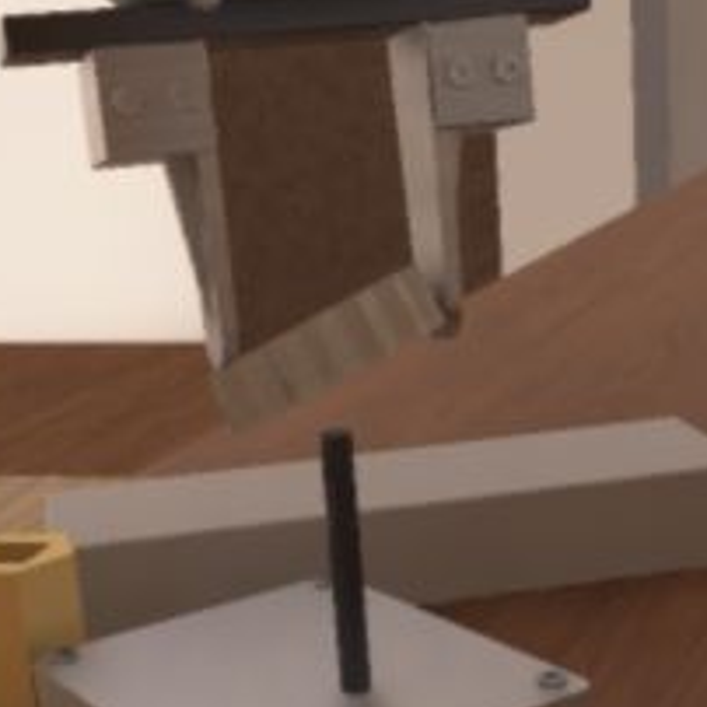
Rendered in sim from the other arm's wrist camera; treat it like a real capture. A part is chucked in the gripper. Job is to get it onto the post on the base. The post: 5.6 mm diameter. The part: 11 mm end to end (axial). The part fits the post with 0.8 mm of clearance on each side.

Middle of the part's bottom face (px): [341, 377]
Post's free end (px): [335, 432]
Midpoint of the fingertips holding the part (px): [336, 353]
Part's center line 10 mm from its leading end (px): [313, 325]
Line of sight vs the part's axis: 88 degrees
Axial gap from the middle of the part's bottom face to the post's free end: 8.9 mm
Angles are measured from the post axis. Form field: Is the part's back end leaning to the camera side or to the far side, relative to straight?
The back end leans 10° to the far side.
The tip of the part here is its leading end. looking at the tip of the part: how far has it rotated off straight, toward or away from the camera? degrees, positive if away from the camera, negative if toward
-10°
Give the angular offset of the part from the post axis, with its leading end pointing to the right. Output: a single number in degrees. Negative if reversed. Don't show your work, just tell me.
24
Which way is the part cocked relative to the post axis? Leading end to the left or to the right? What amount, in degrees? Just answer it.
Right, 24 degrees
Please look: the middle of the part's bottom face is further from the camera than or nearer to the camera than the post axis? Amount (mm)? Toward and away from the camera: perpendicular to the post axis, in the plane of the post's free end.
Unclear from this view: probably between 2.0 mm nearer and 9.0 mm further. A closer look or another angle would help.
